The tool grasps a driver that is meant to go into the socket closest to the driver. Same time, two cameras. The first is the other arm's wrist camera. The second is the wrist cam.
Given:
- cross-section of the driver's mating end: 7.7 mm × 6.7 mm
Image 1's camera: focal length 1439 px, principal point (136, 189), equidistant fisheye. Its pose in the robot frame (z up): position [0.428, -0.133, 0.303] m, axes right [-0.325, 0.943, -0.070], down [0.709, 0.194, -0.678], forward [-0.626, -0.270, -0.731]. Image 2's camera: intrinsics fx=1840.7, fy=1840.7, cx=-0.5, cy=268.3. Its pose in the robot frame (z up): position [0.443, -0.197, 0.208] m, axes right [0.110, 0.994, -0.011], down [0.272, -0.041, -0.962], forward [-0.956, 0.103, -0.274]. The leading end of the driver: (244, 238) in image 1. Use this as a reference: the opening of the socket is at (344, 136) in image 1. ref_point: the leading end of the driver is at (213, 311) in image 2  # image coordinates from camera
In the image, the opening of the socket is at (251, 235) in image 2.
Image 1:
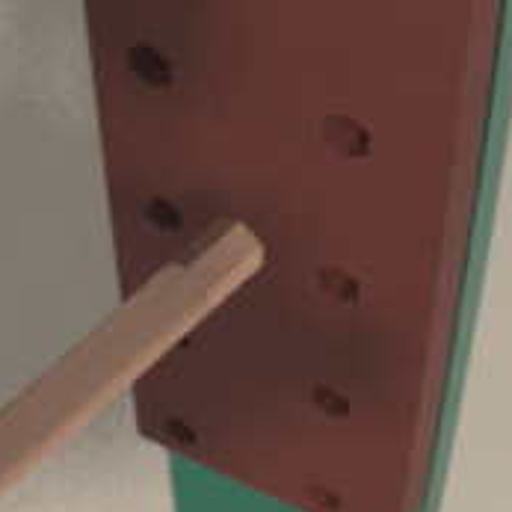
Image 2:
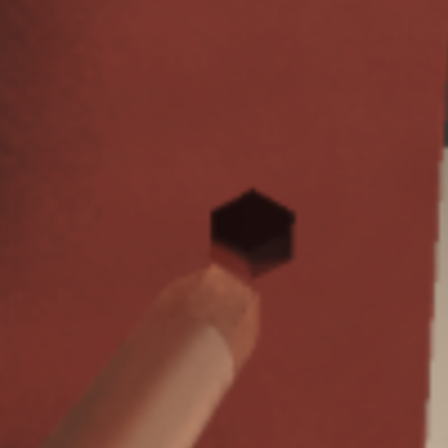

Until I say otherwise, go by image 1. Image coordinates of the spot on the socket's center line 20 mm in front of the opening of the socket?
(275, 237)
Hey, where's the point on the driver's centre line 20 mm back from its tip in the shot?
(130, 340)
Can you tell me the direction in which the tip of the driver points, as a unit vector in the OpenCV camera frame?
[0.71, -0.60, 0.38]
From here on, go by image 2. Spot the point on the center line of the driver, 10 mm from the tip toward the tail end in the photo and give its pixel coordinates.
(177, 363)
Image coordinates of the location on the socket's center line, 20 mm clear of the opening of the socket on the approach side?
(258, 304)
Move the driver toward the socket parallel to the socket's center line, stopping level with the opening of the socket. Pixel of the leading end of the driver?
(212, 235)
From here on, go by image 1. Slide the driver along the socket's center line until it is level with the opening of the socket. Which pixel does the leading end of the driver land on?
(322, 128)
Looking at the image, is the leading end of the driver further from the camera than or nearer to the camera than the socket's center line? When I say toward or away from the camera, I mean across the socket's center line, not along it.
further
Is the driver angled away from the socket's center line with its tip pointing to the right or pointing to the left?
right
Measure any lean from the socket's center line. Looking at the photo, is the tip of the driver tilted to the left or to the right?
To the right.
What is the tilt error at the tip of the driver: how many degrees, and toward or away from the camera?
10° toward the camera
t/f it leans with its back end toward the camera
false
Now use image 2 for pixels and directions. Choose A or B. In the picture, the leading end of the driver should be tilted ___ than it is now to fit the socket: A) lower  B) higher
A
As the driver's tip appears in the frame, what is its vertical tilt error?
Tip tilted up
